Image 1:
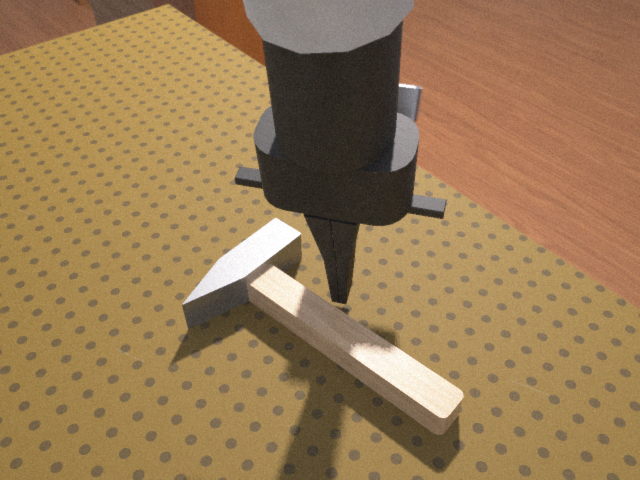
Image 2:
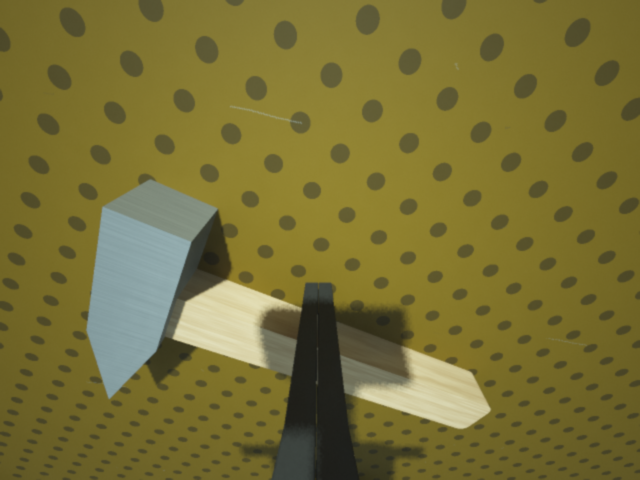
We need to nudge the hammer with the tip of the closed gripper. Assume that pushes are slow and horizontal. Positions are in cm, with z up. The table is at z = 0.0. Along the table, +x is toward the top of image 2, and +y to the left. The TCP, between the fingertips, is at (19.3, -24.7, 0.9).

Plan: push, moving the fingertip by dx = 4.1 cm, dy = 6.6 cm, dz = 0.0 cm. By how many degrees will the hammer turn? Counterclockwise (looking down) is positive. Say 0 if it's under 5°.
35

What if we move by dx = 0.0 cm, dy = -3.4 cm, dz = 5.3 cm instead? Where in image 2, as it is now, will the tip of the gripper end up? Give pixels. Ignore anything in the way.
(456, 438)

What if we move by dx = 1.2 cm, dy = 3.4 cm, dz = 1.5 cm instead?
(218, 295)
